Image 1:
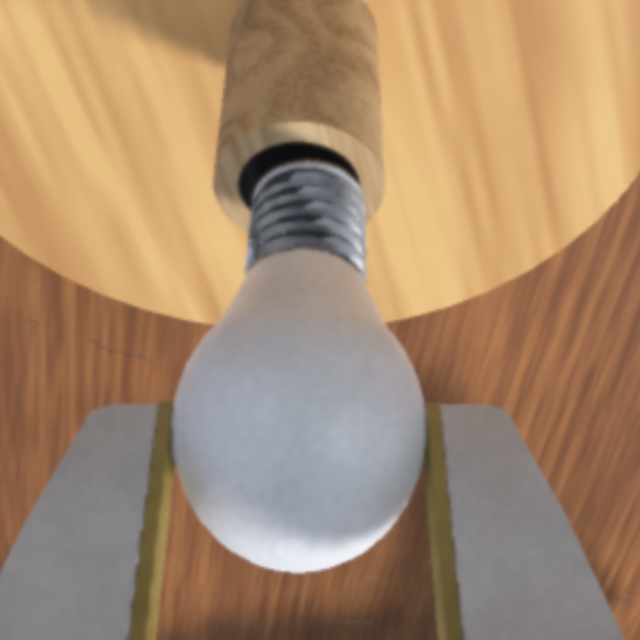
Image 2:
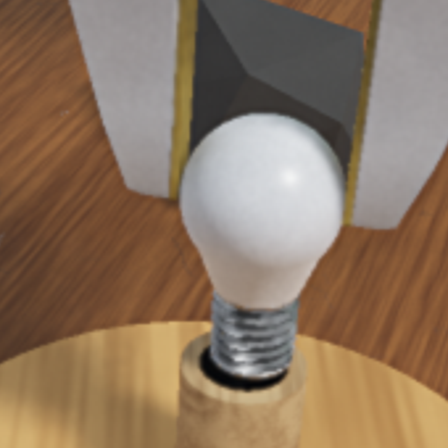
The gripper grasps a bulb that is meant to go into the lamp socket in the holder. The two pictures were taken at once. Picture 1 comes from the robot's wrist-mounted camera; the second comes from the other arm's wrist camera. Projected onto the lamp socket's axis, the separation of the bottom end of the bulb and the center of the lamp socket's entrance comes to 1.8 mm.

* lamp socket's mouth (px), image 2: (243, 363)
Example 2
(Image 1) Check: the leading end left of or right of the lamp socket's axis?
right
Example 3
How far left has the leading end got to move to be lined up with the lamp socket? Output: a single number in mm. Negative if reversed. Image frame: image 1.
1.1
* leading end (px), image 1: (308, 198)
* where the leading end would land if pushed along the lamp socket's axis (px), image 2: (251, 365)
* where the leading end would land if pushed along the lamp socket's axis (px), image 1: (309, 186)
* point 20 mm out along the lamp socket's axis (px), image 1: (293, 351)
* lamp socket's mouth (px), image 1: (299, 186)
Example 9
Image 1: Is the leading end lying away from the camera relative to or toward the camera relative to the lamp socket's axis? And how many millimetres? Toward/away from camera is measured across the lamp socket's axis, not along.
toward, 0.1 mm
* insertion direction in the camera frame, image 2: [-0.02, 0.83, 0.56]
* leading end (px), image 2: (252, 355)
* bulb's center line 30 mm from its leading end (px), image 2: (264, 166)
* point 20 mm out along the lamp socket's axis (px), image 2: (253, 244)
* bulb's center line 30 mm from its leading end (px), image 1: (296, 474)
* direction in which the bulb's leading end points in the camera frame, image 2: [-0.01, 0.84, 0.55]
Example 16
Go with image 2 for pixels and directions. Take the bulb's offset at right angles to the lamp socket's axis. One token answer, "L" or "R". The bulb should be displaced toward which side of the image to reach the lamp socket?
L
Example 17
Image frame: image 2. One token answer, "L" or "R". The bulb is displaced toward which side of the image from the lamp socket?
R
